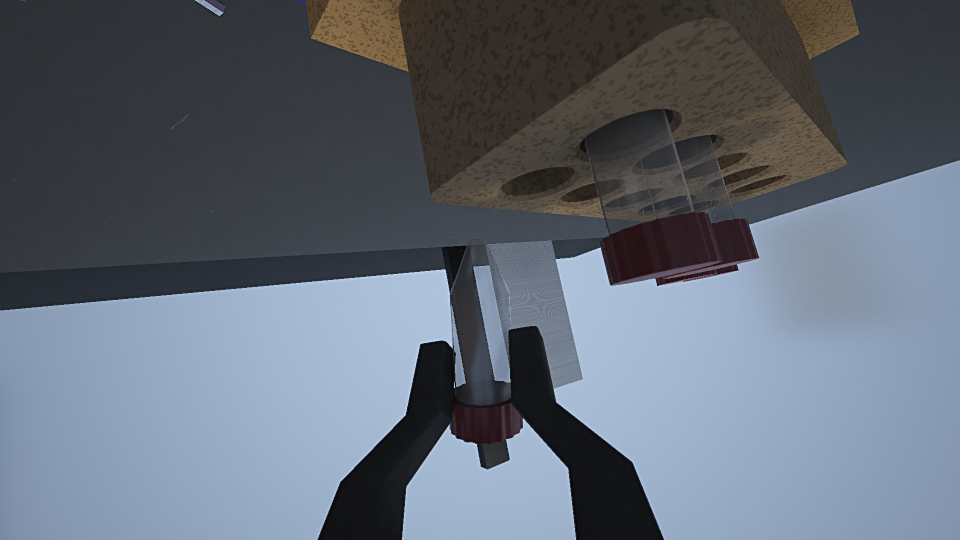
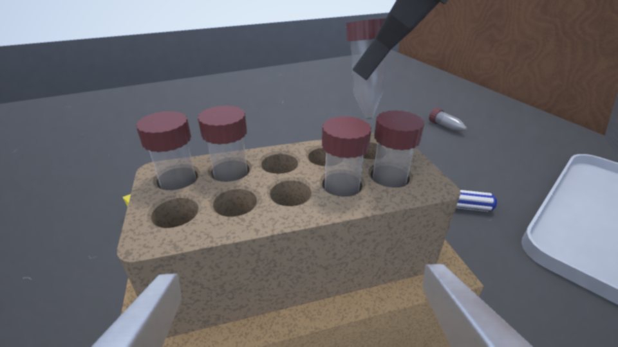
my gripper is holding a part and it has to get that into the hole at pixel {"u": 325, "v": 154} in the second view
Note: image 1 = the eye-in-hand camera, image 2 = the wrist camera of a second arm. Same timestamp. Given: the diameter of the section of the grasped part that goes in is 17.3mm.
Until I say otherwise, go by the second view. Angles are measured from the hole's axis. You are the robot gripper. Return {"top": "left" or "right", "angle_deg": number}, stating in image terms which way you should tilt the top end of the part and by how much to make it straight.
{"top": "right", "angle_deg": 8}
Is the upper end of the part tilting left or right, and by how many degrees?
Left, 8 degrees
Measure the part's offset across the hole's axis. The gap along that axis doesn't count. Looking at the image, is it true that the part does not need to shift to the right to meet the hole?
Yes
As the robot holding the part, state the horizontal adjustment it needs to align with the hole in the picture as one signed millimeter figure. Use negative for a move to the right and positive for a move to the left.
+23.2 mm
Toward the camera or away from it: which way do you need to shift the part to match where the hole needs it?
Toward
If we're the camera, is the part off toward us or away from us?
away from us
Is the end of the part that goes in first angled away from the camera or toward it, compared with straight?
toward
